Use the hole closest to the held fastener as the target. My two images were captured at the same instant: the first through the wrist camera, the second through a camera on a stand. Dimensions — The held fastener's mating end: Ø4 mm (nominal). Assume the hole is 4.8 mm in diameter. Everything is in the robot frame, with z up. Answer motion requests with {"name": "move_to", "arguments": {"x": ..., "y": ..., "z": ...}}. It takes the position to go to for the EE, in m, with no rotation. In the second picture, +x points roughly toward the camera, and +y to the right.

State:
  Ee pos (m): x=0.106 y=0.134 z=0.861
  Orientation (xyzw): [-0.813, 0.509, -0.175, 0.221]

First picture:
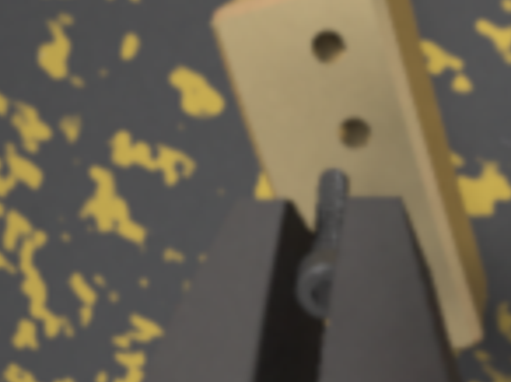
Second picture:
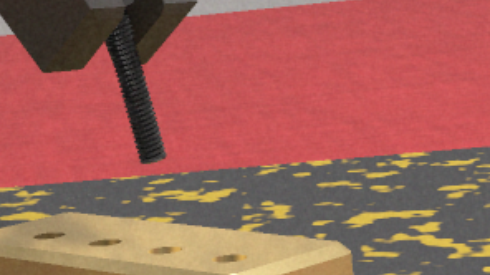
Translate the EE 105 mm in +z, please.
{"name": "move_to", "arguments": {"x": 0.106, "y": 0.134, "z": 0.966}}
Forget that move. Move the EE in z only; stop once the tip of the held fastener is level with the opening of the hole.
{"name": "move_to", "arguments": {"x": 0.106, "y": 0.134, "z": 0.848}}
